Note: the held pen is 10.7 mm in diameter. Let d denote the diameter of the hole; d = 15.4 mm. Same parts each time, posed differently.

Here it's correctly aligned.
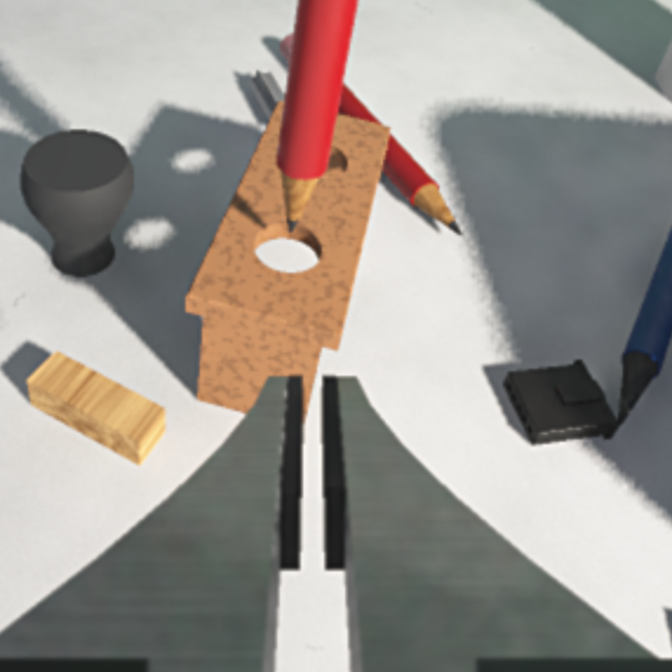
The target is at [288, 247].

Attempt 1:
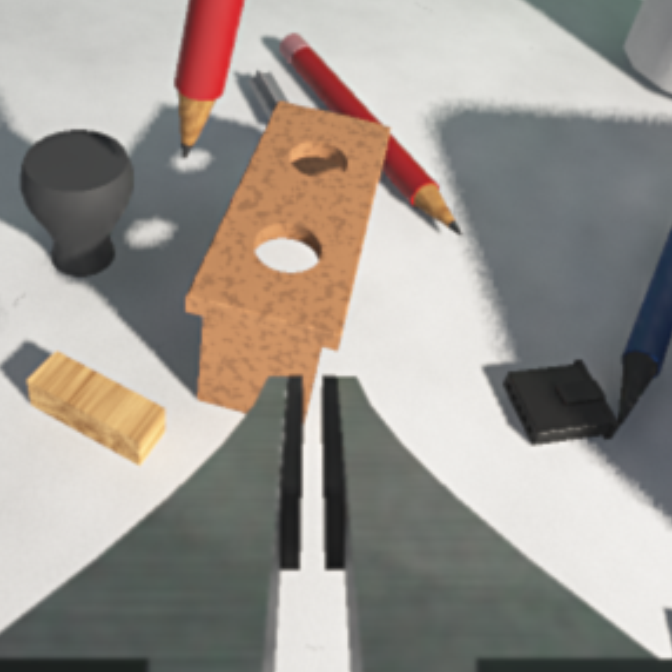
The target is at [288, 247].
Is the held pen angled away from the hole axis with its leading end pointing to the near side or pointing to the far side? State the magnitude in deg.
Near side, 1 degree

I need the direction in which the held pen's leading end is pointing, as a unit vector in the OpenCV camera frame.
[-0.26, 0.77, 0.58]

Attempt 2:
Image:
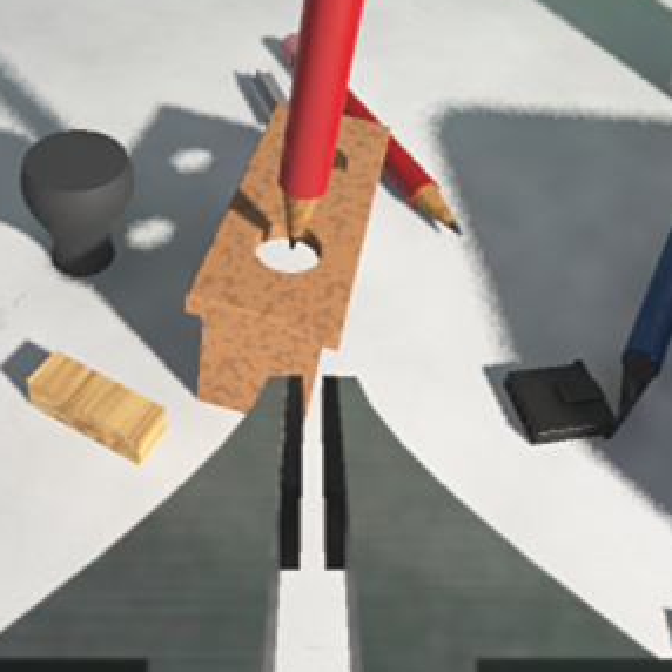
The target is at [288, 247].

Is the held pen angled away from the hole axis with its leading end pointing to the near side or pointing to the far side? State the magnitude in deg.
0 degrees

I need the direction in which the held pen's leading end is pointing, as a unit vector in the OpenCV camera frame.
[-0.14, 0.78, 0.61]

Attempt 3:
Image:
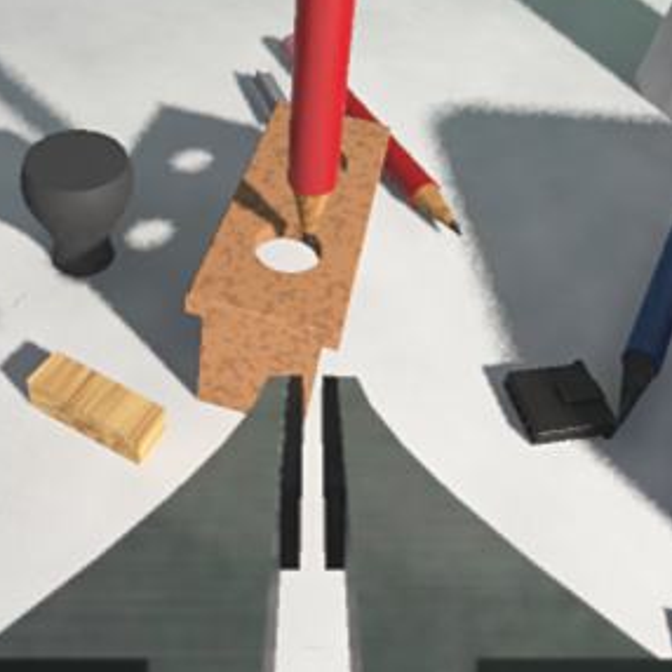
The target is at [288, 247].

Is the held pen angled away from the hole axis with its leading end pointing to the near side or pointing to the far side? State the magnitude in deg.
Far side, 2 degrees

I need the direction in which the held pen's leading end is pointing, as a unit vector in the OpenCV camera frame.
[-0.06, 0.77, 0.63]

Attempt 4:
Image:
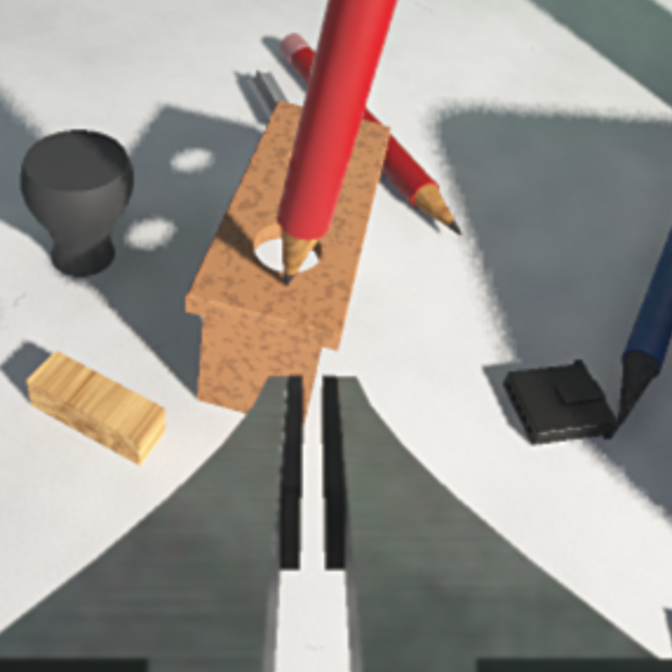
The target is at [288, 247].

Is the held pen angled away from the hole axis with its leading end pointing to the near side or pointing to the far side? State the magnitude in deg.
Far side, 1 degree

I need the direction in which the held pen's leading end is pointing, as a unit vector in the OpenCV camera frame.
[-0.20, 0.75, 0.63]

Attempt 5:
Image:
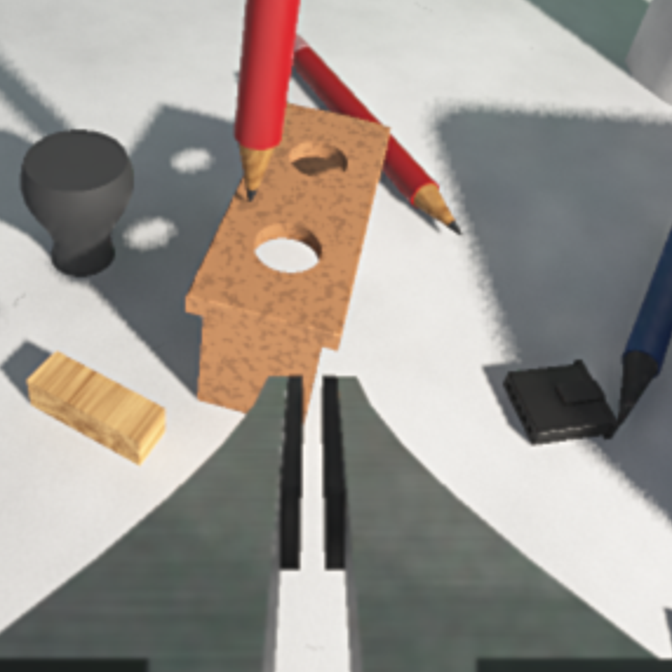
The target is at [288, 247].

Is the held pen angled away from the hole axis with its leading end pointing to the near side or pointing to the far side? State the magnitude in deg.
0 degrees

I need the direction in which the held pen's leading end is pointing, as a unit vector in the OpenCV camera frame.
[-0.13, 0.78, 0.61]

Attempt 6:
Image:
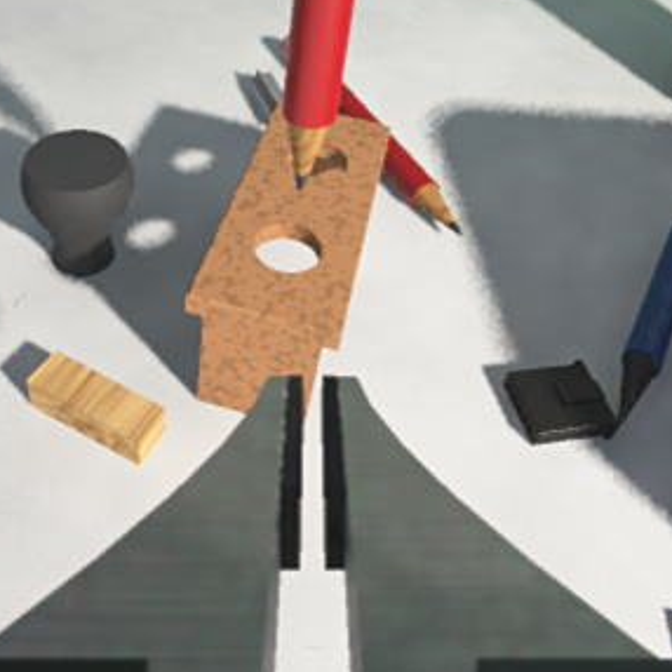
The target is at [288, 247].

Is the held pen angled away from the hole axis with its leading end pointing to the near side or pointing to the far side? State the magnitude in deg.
0 degrees

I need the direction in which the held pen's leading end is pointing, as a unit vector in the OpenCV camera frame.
[-0.11, 0.78, 0.61]

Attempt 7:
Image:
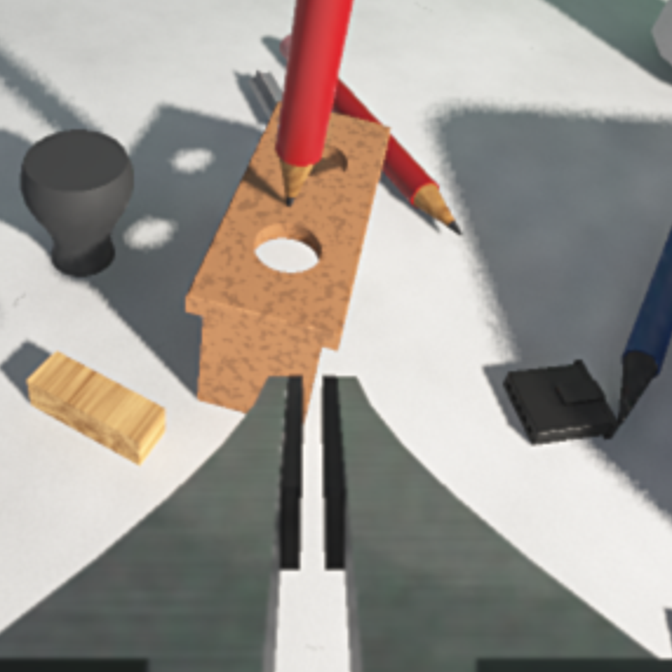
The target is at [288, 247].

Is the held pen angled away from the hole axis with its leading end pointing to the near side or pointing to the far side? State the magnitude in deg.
Far side, 8 degrees

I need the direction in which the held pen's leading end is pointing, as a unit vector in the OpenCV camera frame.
[-0.13, 0.69, 0.71]
